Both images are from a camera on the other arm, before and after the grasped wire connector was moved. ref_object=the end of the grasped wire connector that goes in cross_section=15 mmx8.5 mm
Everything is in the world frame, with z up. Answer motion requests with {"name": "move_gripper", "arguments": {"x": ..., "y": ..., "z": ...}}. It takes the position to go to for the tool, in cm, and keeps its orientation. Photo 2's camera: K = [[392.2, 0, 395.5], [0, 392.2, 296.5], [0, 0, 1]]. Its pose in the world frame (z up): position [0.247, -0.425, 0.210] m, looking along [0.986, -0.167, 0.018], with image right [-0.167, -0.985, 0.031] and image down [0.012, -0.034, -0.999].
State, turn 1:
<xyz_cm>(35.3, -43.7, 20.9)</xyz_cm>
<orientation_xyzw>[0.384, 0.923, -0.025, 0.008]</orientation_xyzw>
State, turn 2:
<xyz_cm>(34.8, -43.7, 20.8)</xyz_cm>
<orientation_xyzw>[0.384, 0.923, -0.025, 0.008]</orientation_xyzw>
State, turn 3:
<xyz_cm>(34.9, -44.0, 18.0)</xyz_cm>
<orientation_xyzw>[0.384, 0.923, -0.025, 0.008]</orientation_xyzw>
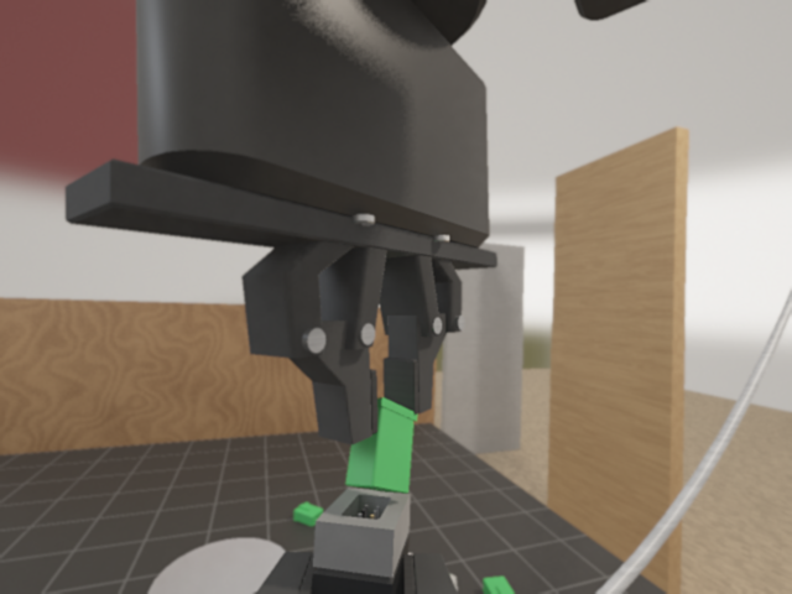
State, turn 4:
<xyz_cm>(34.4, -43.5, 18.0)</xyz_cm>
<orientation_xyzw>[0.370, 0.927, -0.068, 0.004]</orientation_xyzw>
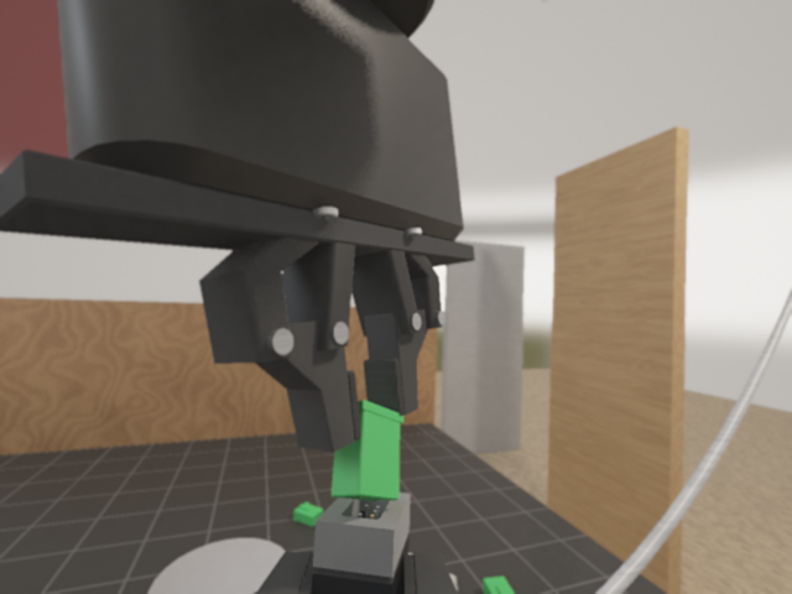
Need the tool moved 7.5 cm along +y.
{"name": "move_gripper", "arguments": {"x": 34.4, "y": -36.0, "z": 18.0}}
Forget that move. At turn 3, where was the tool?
(34.9, -44.0, 18.0)
